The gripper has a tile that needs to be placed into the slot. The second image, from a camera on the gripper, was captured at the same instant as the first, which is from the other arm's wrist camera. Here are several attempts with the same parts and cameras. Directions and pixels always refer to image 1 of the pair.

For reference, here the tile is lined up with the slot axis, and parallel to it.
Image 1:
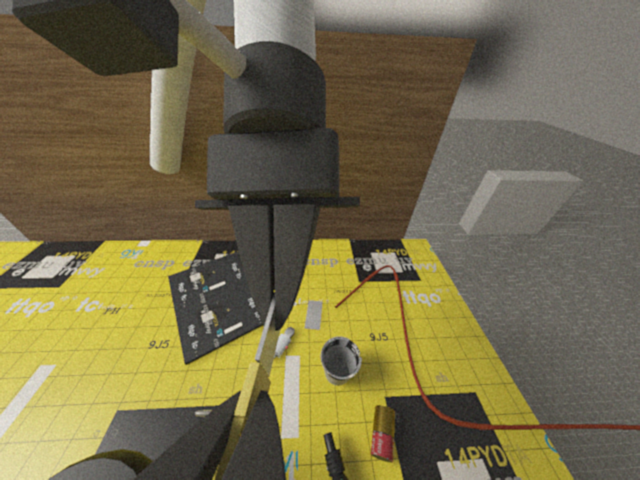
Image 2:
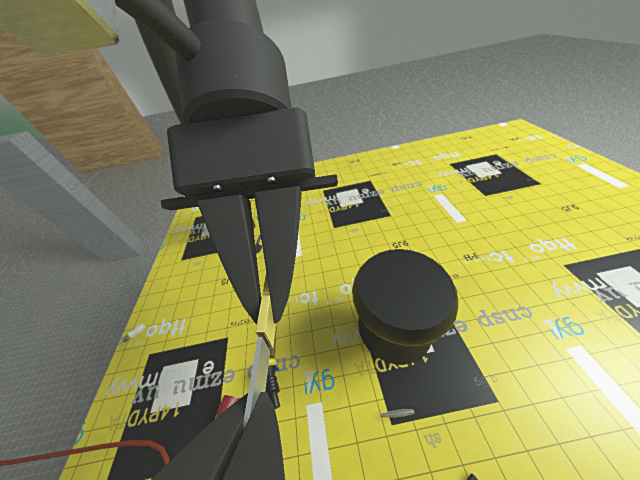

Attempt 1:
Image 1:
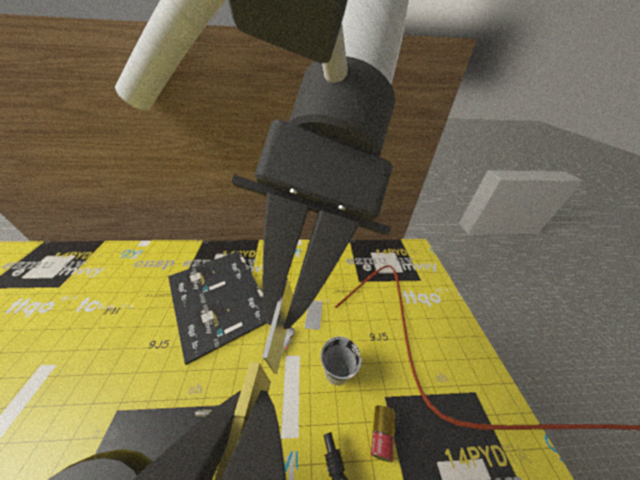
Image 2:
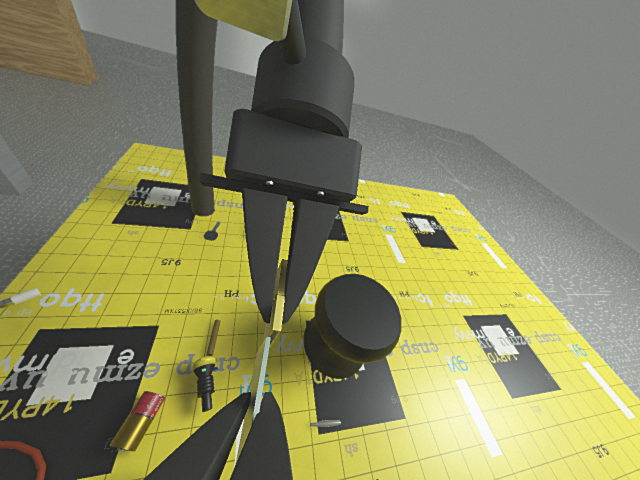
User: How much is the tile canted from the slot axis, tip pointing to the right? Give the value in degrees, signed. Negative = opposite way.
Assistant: 0

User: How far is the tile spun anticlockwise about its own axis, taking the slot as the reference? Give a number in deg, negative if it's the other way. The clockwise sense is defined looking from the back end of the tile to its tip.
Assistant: -1
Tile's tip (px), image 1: (270, 366)
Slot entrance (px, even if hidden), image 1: (261, 372)
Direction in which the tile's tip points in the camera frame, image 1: [-0.11, 0.68, -0.73]

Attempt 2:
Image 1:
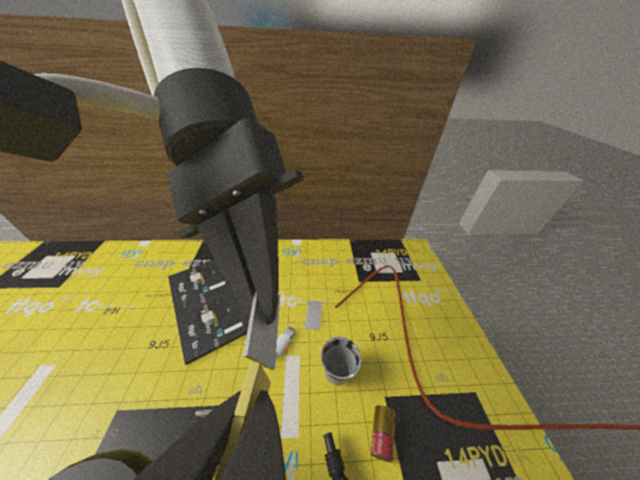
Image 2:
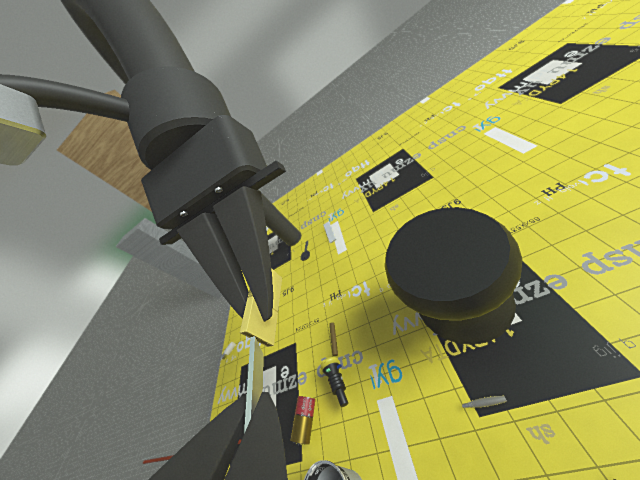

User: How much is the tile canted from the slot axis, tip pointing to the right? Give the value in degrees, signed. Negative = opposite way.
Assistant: 9

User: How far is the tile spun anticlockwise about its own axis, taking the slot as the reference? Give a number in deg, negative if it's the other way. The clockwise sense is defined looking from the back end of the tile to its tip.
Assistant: -25

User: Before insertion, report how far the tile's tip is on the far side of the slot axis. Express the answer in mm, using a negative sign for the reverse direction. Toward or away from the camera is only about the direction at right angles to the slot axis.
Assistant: -0.8
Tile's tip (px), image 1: (260, 363)
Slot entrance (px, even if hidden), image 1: (261, 372)
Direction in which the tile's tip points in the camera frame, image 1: [0.07, 0.64, -0.76]

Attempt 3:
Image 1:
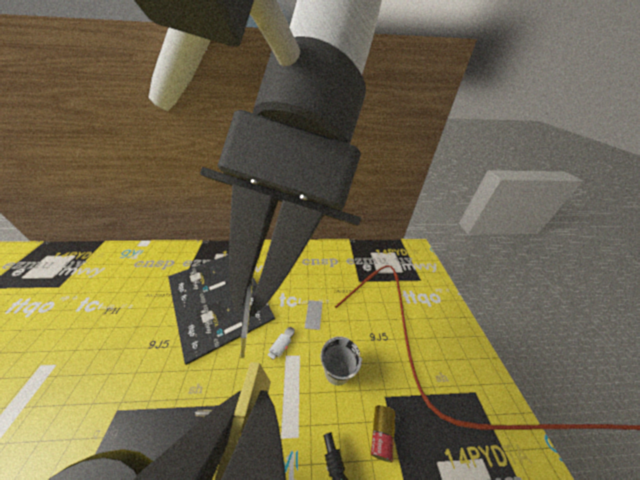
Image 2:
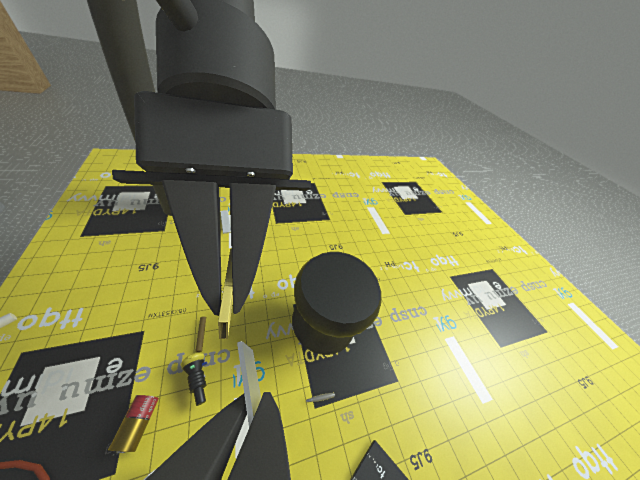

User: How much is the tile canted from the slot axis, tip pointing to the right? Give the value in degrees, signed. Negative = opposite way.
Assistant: 12

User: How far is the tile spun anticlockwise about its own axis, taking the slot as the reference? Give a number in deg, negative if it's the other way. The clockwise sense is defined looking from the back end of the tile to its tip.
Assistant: 18
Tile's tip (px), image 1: (242, 348)
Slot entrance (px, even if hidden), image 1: (261, 372)
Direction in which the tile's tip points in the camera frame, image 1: [0.14, 0.62, -0.77]

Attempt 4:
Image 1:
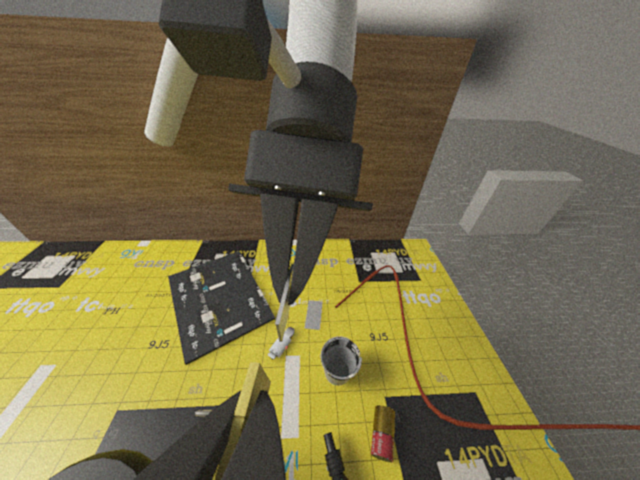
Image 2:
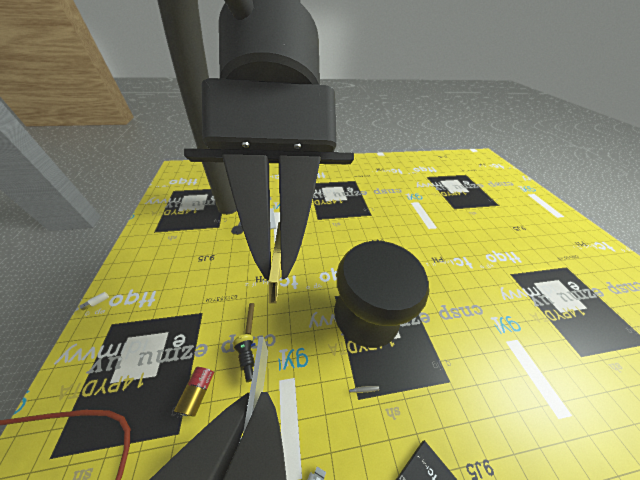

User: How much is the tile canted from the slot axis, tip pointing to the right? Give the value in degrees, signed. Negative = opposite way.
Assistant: 0

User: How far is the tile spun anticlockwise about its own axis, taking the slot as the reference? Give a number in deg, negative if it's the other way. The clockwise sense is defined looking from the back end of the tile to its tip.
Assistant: 6

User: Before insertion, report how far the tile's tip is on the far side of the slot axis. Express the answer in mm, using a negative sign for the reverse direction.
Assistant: 9.6
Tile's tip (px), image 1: (279, 333)
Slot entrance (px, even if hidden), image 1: (261, 372)
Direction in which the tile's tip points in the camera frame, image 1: [-0.09, 0.65, -0.76]

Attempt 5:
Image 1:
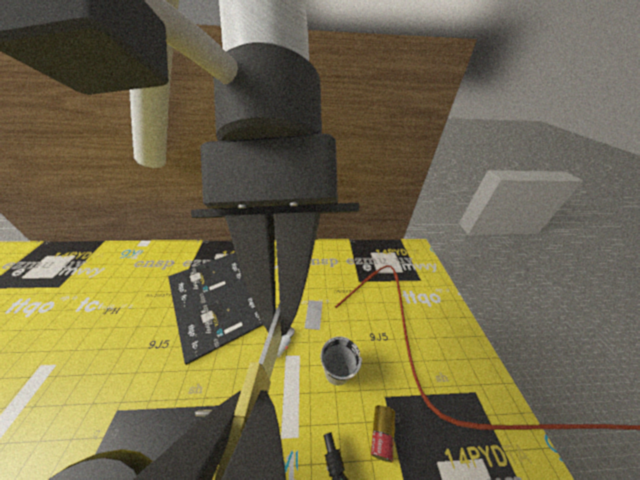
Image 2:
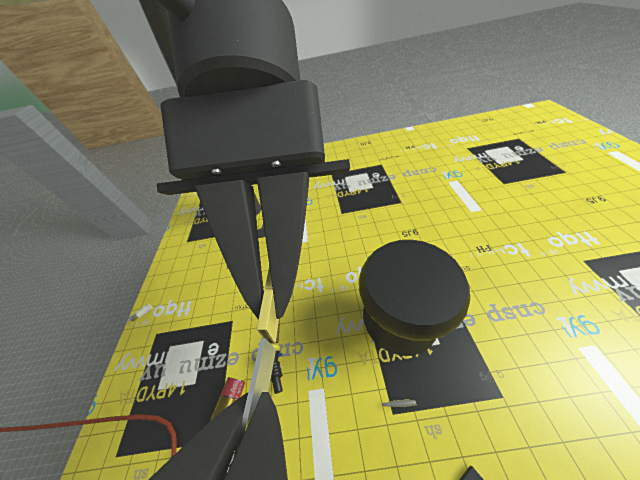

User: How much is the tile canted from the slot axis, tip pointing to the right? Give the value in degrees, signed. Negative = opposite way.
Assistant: -4

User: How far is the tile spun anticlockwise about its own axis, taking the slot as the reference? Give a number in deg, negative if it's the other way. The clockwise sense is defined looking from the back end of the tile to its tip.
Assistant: 3

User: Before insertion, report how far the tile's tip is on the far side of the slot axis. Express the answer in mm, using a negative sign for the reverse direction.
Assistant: 6.2
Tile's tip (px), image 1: (264, 372)
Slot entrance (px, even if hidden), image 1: (261, 372)
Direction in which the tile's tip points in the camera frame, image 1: [-0.15, 0.63, -0.76]
